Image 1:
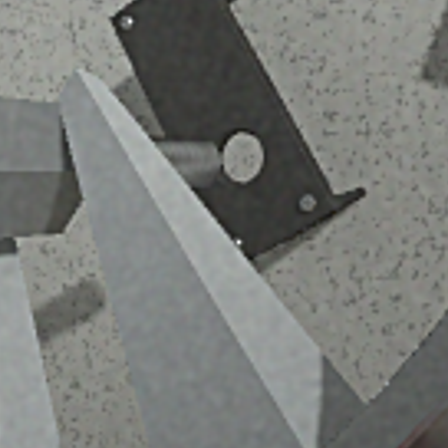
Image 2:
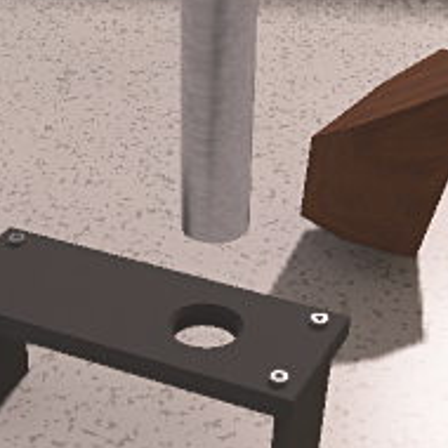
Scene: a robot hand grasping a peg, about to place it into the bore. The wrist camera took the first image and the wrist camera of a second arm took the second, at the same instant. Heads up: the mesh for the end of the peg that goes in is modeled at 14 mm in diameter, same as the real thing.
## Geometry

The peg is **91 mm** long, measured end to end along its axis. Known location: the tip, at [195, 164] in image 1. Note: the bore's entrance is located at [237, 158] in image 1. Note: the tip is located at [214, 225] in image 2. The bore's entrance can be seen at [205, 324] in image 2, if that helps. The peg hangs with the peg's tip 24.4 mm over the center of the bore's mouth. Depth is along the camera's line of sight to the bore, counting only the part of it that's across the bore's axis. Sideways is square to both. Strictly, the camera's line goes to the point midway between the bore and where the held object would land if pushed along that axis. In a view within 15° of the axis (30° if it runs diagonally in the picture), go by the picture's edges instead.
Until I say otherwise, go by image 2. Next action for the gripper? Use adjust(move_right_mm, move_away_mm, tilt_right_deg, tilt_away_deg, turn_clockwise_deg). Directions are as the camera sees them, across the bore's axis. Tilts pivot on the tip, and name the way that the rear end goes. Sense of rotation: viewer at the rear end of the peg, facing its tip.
adjust(-0.9, 0.0, 2, 0, 0)
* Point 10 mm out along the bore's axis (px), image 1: [220, 159]
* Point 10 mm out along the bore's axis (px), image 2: [207, 285]
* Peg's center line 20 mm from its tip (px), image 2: [216, 133]
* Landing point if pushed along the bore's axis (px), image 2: [209, 325]
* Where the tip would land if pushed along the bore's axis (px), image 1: [239, 159]
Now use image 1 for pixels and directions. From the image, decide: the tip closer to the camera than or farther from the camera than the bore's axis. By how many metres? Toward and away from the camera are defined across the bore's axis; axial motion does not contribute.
0.0006 m closer
